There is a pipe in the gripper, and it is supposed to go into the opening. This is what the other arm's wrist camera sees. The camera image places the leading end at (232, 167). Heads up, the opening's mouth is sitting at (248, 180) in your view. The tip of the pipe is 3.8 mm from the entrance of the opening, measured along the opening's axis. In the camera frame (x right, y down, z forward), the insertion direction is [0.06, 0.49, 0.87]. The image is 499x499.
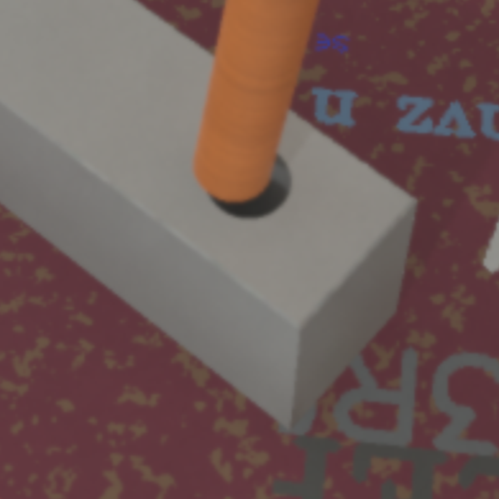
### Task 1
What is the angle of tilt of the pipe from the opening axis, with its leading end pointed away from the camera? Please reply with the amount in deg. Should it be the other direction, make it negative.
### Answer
-2
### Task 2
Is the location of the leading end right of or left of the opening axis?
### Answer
Left
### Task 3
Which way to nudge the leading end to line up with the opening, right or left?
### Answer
Right
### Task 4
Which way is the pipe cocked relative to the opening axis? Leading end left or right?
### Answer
Left
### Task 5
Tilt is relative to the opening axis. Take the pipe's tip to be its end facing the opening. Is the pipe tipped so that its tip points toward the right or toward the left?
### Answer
Its tip points toward the left.
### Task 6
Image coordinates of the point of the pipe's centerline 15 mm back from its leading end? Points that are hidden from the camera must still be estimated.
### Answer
(250, 91)
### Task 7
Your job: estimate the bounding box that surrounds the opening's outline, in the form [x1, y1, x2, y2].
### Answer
[205, 143, 291, 218]
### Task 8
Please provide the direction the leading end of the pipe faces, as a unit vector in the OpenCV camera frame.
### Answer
[-0.06, 0.52, 0.85]
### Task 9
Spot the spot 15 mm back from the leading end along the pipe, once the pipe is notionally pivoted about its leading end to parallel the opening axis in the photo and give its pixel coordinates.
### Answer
(233, 95)
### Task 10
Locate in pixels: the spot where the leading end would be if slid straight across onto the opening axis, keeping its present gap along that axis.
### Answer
(249, 163)
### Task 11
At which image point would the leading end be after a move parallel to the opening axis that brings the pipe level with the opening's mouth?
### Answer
(231, 184)
